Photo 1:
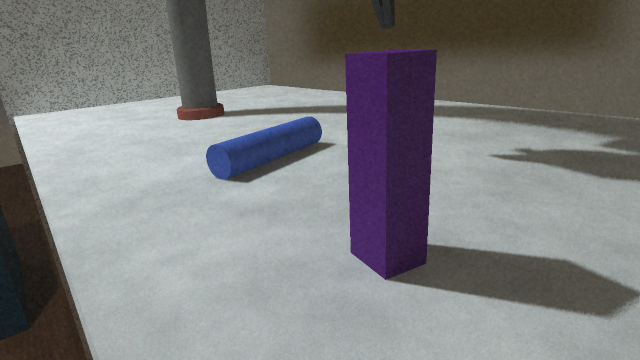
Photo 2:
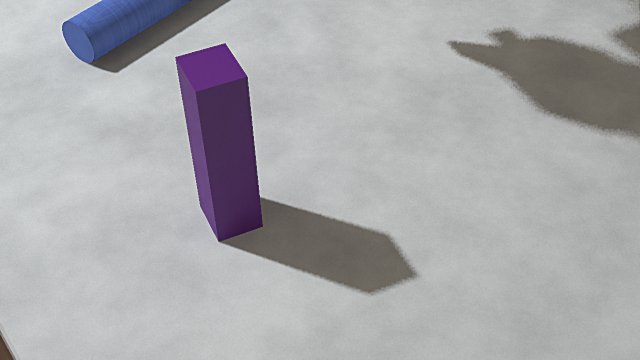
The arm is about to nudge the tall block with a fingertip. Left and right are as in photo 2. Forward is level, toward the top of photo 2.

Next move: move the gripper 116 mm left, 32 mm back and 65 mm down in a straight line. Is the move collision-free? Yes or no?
Yes
